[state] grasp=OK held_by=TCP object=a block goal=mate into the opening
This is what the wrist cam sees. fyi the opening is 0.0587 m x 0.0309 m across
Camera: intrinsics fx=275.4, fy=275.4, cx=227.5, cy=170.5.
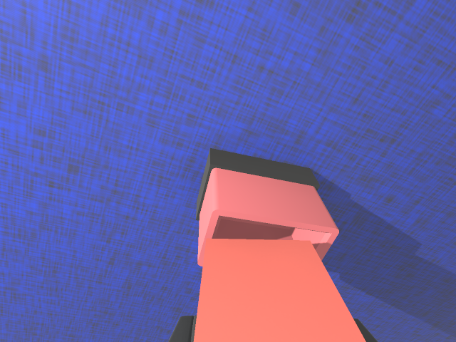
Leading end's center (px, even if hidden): [256, 259]
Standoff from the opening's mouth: 8 mm

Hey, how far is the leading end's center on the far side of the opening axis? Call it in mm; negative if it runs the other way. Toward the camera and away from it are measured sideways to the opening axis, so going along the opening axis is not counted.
-2

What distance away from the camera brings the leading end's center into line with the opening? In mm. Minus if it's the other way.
2
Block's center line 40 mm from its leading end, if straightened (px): [271, 340]
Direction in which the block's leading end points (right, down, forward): [-0.01, -0.29, 0.96]
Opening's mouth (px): [266, 248]

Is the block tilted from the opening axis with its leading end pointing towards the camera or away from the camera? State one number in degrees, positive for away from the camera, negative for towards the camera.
15

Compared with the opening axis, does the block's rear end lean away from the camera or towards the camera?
Towards
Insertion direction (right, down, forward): [-0.06, -0.53, 0.85]

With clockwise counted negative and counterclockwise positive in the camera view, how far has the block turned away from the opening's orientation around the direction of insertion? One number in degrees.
+12°

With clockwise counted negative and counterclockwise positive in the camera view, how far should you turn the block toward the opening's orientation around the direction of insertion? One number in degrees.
-12°

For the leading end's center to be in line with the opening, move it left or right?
Right

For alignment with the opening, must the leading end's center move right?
Yes
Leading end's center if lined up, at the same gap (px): [269, 260]
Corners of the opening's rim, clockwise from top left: [221, 219], [327, 235], [304, 272], [208, 260]
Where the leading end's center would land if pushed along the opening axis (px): [254, 247]
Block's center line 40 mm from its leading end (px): [268, 322]
